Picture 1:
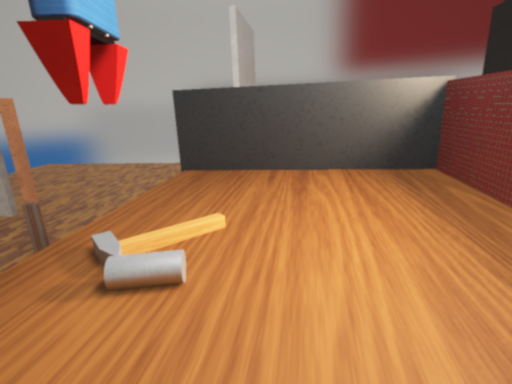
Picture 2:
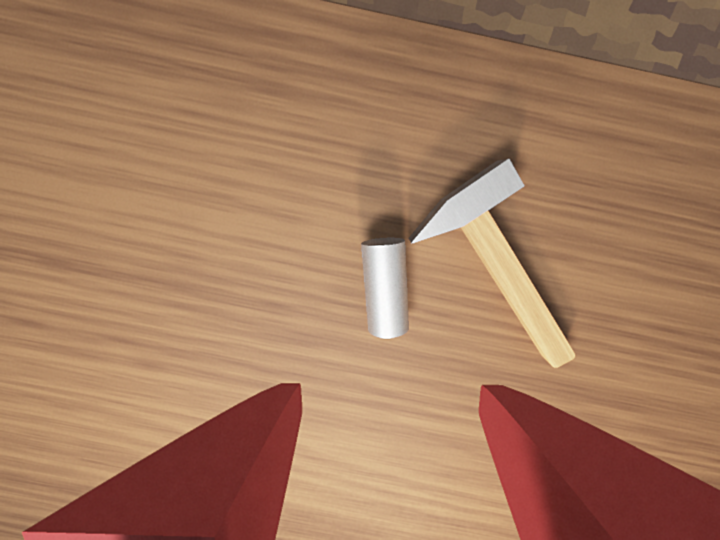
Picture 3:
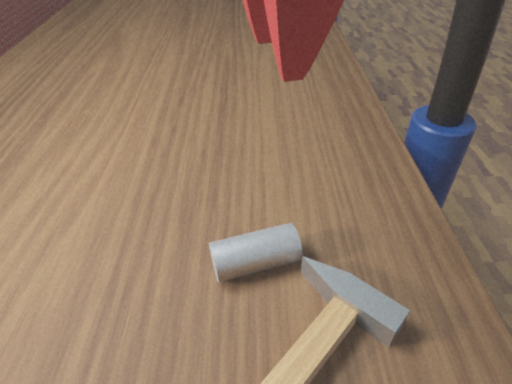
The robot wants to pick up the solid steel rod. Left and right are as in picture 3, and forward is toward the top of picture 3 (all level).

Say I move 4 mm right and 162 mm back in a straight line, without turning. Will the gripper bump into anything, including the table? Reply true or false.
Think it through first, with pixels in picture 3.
Path of the gripper's tip: (277, 59) to (307, 239)
Height above the table: 209 mm to 209 mm
Nothing is in the way.
Answer: false
